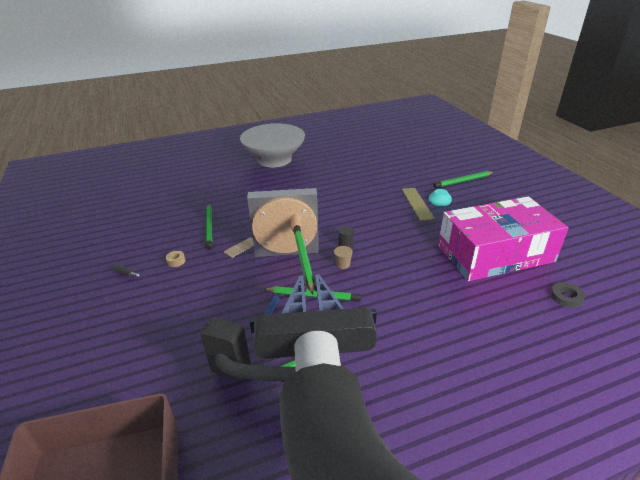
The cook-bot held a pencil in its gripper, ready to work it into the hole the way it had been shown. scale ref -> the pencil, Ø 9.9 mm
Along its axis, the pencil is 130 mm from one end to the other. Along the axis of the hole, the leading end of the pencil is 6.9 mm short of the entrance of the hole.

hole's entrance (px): (296, 228)
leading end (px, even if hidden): (296, 228)
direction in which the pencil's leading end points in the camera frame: [-0.17, -0.58, 0.79]
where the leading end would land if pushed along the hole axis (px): (296, 225)
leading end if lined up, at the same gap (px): (296, 231)

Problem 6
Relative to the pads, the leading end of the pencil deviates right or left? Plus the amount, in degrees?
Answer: 6° left

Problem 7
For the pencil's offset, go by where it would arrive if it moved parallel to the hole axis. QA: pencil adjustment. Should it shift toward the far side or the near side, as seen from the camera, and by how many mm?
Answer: Far side, 4.6 mm

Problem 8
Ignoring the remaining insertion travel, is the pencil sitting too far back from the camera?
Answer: No.

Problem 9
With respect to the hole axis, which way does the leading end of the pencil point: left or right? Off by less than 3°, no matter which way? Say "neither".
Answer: left

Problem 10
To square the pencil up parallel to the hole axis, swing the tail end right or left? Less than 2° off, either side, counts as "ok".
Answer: left
